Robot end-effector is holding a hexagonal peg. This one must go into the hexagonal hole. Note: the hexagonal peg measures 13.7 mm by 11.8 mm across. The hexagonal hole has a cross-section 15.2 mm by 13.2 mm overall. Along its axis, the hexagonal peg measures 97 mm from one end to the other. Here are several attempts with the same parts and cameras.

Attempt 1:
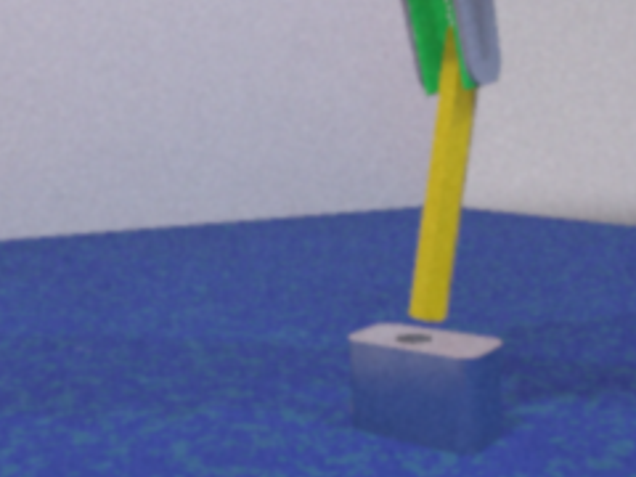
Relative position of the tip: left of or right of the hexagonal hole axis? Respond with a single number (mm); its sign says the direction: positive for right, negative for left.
+5.1
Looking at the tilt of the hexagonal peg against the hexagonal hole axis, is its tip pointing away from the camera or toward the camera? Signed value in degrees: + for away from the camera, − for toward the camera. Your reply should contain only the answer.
-2.5
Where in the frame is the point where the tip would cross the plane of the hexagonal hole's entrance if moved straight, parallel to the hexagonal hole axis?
(428, 347)
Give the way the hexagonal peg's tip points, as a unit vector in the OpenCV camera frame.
[-0.13, 0.98, 0.18]

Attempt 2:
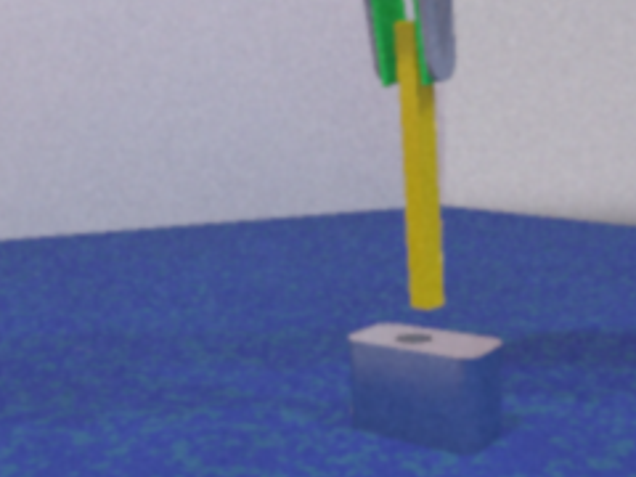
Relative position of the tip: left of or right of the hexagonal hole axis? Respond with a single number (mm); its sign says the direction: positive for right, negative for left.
+5.3
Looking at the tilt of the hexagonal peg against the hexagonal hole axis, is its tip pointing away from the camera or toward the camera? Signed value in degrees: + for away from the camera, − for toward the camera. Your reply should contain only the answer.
+5.9
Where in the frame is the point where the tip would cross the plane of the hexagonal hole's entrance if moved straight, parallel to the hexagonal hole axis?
(428, 338)
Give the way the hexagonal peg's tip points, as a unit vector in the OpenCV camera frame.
[0.06, 0.95, 0.32]

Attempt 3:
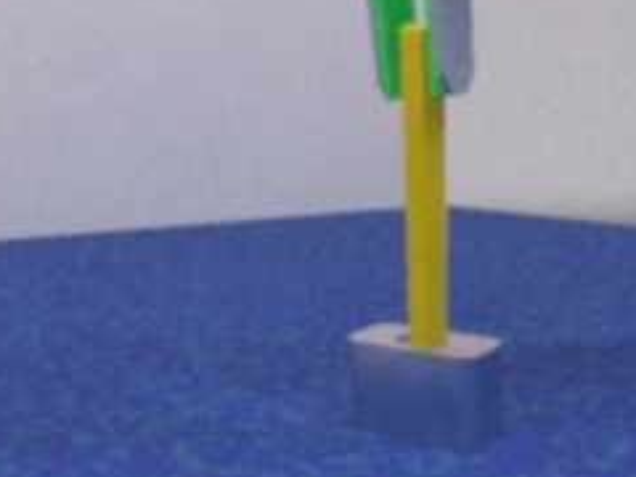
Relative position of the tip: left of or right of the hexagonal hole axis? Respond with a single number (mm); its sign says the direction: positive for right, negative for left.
+5.2
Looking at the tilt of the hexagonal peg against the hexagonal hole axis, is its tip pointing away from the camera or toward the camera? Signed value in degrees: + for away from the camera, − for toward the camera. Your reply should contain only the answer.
+9.9
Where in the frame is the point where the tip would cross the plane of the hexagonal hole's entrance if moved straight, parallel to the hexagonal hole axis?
(429, 363)
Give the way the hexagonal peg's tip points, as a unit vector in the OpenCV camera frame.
[0.04, 0.92, 0.38]

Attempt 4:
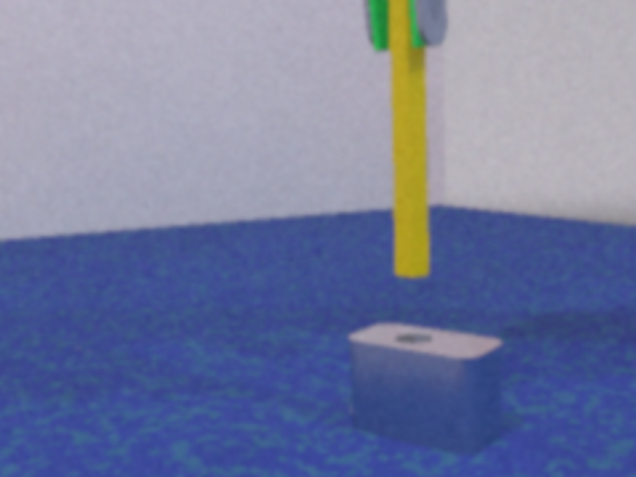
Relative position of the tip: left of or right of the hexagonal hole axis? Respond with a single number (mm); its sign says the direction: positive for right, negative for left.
0.0
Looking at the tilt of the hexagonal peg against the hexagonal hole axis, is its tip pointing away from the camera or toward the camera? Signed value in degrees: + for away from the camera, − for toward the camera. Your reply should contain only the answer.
0.0
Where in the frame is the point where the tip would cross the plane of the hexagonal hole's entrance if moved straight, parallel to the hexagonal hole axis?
(413, 338)
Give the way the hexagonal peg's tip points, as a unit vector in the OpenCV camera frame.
[0.03, 0.97, 0.22]

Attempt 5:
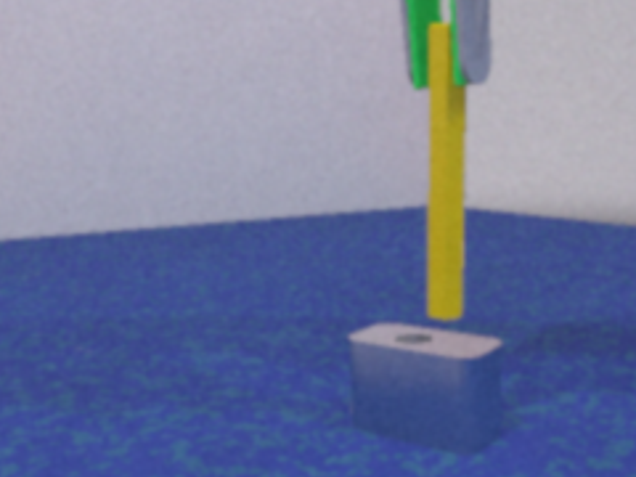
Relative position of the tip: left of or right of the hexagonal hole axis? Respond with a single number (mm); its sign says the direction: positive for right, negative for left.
+11.5
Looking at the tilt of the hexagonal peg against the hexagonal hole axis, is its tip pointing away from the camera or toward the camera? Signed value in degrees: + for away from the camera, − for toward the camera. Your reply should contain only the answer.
+3.3
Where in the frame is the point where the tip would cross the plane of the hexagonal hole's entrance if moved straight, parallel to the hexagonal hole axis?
(445, 343)
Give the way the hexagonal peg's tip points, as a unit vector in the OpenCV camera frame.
[0.01, 0.96, 0.28]
